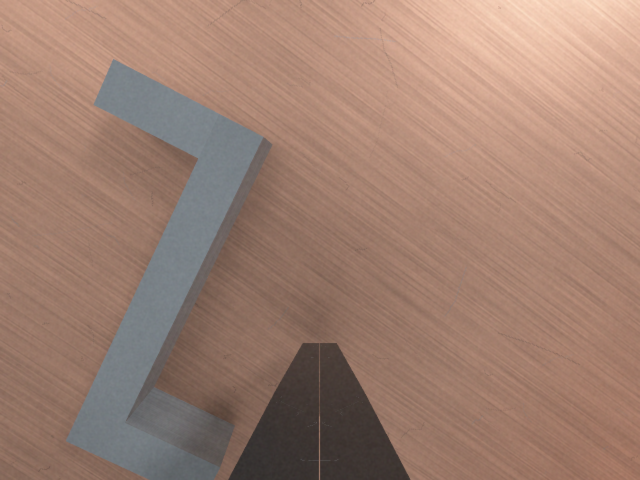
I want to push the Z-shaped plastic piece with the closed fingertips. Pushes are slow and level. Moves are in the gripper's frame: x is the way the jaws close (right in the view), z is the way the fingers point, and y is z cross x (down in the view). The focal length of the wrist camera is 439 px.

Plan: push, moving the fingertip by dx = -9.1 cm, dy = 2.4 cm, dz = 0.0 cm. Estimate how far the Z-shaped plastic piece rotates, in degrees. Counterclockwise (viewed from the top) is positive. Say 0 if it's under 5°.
-27
